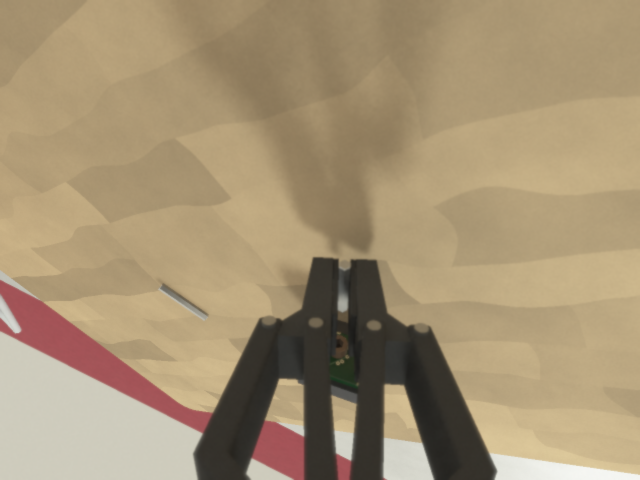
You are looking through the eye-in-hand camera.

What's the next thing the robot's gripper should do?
Swing the held hex bit's rear end 4 degrees farther from the camera, pivoting on its tip. Roll it 17 degrees clockwise, as seen from its rear end. Move the held hex bit 0.5 mm left and 2.4 mm closer to the camera. Then push it straight in.
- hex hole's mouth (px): [338, 343]
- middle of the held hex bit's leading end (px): [342, 307]
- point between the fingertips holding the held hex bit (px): [343, 278]
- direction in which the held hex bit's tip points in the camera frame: [0.01, 0.59, 0.81]
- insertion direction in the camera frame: [0.00, 0.64, 0.77]
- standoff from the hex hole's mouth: 28.8 mm
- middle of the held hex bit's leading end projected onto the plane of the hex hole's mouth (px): [339, 338]
